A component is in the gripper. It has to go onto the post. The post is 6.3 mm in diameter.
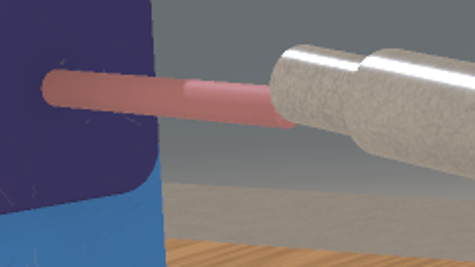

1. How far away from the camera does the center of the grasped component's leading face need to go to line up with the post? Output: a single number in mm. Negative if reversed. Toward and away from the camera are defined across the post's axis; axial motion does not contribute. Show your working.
Leading end at [299, 83], post at [292, 108]
Gap along the axis ≈ 3.3 mm
Pushed straight on, it lands at [285, 82]
Its miss has a component of 8.8 px toward the camera
Scale that way ≈ 4.96 px/mm
Offset = 8.8 / 4.96 = 1.8 mm
=> 1.8
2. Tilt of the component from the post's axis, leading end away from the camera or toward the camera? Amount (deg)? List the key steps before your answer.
If it were straight, the component would be seen about 41° from end-on
It's seen about 39° from end-on
Its back end leans 41 - 39 = 2° toward the camera, so its leading end points away from the camera
=> Away, 2°
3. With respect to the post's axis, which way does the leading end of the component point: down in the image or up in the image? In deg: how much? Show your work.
Leading end at [299, 83]
30 mm back along its center line: [430, 111]
If it were straight, that would be at [439, 93]
The difference has a component of 18.3 px down in the image
At about 7.15 px/mm, that's 18.3 / 7.15 = 2.6 mm
Its back end leans asin(2.6 / 30) = 5° that way, so its leading end points up in the image
=> Up, 5°
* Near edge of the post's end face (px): [280, 107]
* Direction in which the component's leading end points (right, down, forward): [-0.57, -0.23, 0.79]
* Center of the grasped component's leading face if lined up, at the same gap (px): [306, 109]
